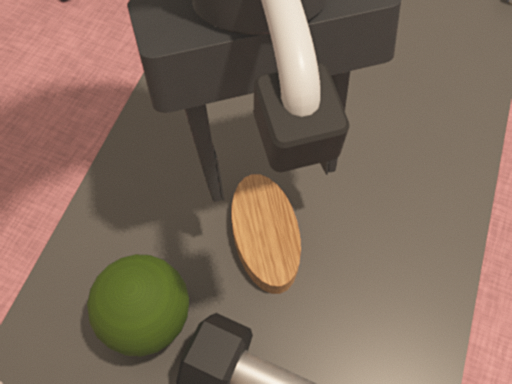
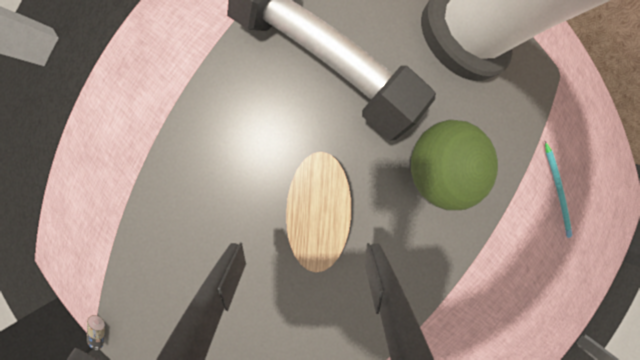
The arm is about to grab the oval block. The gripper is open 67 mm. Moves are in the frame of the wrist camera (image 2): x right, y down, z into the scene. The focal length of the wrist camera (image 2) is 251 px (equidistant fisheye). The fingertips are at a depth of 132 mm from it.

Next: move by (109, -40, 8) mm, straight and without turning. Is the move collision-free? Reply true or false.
false
